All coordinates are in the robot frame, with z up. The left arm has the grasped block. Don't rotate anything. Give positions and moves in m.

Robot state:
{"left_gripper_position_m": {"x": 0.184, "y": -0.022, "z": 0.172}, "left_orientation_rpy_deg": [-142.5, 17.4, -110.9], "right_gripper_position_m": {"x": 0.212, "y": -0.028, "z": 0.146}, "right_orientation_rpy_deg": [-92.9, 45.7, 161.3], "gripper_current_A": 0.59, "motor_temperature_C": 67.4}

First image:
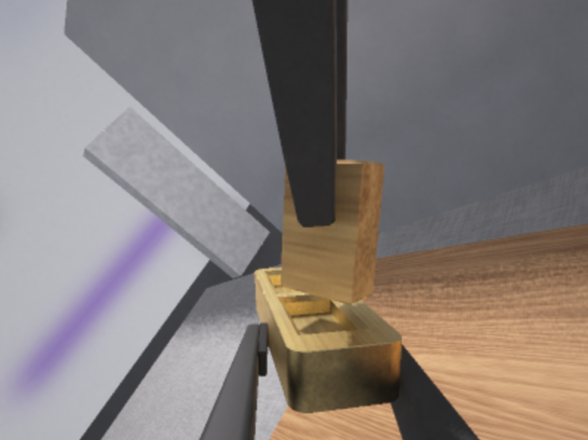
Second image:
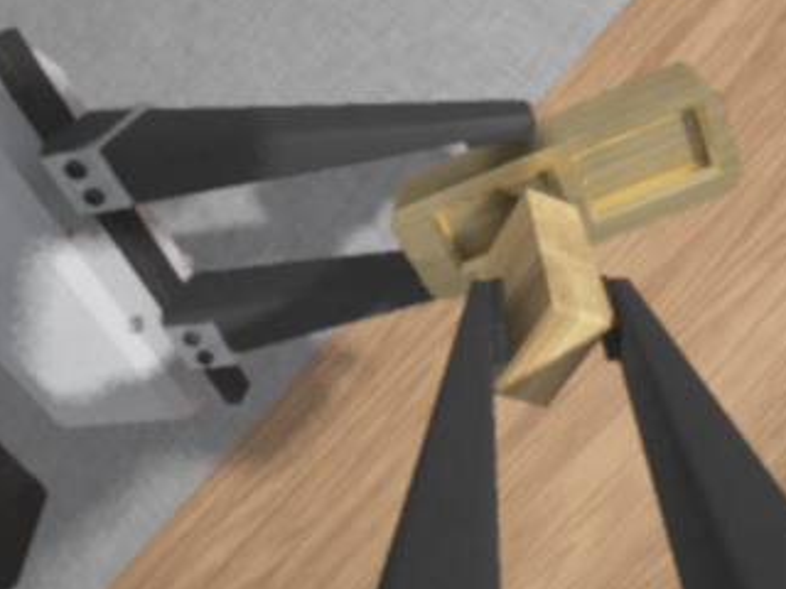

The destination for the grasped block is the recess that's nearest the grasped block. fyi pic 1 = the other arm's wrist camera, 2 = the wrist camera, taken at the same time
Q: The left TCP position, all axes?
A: {"x": 0.184, "y": -0.022, "z": 0.172}
